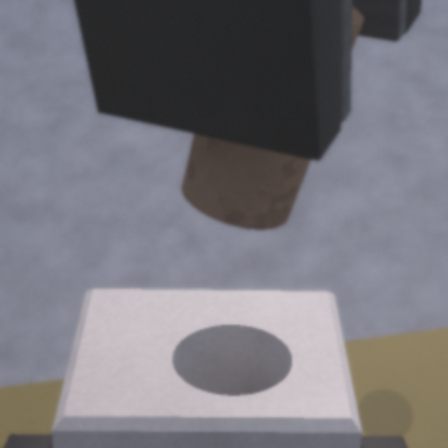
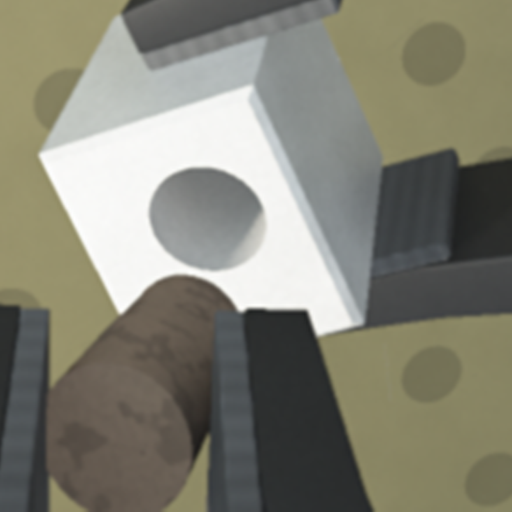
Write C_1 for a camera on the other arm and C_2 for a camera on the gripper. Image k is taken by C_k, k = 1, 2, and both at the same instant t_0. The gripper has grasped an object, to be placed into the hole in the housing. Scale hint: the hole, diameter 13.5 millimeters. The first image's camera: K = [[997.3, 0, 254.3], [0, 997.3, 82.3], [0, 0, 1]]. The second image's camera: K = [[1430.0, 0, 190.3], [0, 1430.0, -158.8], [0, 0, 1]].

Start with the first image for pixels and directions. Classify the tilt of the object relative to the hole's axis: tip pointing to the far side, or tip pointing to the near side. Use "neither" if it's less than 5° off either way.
neither
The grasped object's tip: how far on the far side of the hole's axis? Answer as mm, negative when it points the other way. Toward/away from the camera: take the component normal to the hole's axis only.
-1.7
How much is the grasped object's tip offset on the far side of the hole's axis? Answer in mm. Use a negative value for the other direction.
-1.7
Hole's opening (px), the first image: (232,358)
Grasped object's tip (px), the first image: (235,200)
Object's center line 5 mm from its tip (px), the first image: (248,158)
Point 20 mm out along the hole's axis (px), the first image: (237,196)
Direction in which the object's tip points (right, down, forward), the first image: [-0.27, 0.91, 0.31]
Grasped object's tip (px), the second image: (187,331)
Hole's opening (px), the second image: (207,219)
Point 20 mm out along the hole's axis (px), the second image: (172,332)
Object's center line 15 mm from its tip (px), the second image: (140,401)
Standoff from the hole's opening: 20.3 mm
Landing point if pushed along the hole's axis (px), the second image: (221,217)
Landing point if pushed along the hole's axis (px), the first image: (230,367)
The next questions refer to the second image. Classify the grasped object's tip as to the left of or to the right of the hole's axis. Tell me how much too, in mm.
1.4 mm right
